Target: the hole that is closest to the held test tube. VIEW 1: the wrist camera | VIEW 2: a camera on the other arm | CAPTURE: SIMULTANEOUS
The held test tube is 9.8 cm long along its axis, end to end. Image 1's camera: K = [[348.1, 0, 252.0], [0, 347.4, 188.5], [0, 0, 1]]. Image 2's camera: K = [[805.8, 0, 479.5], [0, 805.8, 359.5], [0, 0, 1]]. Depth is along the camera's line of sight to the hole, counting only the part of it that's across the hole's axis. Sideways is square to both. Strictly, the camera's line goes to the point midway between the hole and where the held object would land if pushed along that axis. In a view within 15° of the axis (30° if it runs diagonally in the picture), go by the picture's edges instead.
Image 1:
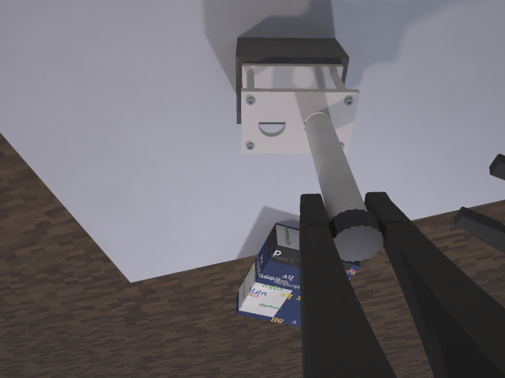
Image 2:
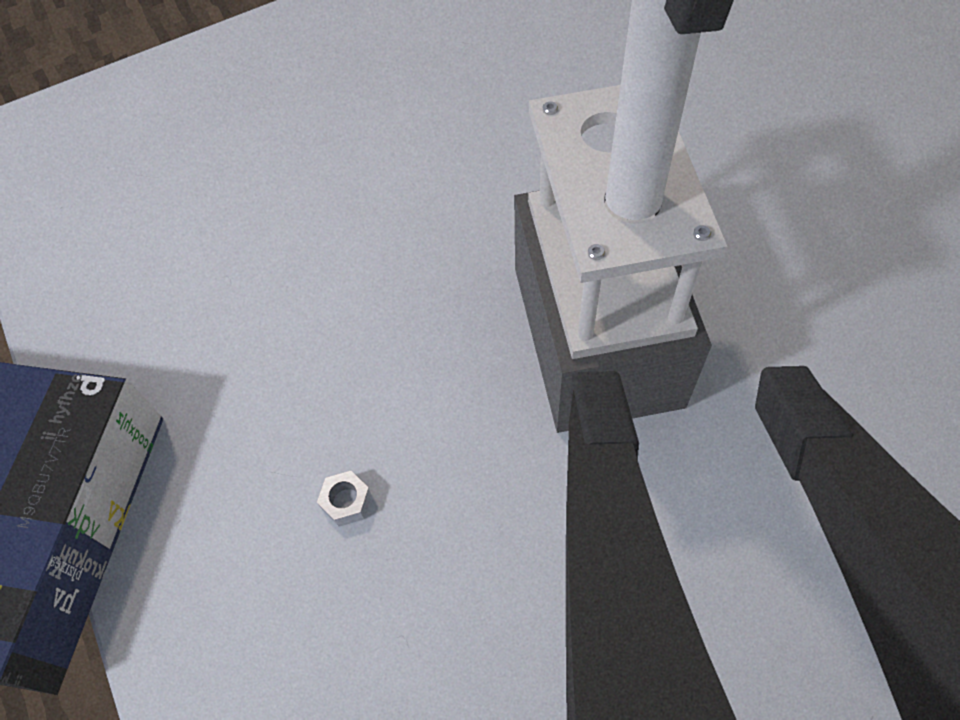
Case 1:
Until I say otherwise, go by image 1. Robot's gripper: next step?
It's lined up and straight, so push it straight in.
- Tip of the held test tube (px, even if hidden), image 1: [318, 124]
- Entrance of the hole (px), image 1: [317, 125]
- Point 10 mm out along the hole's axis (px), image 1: [320, 133]
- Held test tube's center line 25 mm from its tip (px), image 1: [325, 146]
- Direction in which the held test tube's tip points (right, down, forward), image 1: [0.00, -0.61, 0.79]
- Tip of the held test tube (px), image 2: [633, 200]
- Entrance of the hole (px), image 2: [633, 200]
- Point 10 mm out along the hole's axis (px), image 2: [637, 176]
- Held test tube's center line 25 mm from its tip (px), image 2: [645, 136]
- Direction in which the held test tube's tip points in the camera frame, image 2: [0.05, 0.49, 0.87]
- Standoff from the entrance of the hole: 0 mm
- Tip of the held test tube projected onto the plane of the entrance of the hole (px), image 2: [633, 200]
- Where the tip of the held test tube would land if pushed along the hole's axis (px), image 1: [317, 124]
